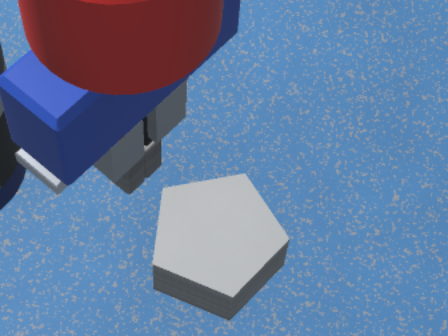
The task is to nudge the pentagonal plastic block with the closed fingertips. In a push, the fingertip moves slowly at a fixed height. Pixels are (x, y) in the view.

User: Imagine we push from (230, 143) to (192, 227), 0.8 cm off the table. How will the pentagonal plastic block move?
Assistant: It slides, and turns counterclockwise by about 30° (seen from above).

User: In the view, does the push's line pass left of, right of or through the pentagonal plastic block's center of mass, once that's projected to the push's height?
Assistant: Left of it

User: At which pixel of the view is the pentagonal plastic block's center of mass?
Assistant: (215, 244)

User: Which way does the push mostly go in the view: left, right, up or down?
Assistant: down
